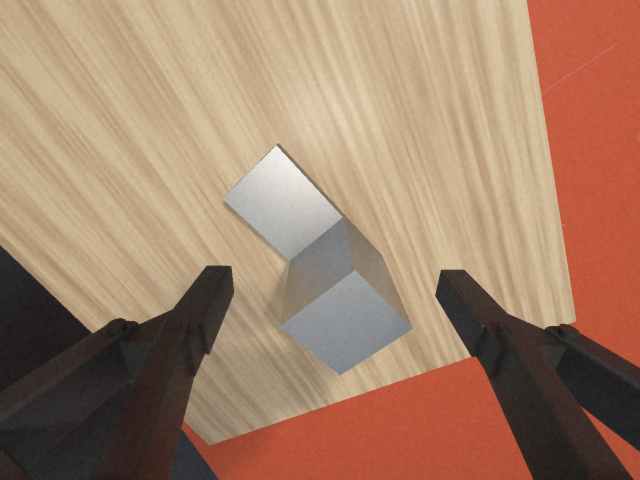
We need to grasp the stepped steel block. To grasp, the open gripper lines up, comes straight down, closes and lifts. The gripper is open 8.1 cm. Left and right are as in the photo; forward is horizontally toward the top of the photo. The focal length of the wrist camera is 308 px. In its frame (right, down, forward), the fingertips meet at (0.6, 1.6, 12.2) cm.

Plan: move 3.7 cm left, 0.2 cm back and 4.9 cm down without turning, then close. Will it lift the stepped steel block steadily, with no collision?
No.
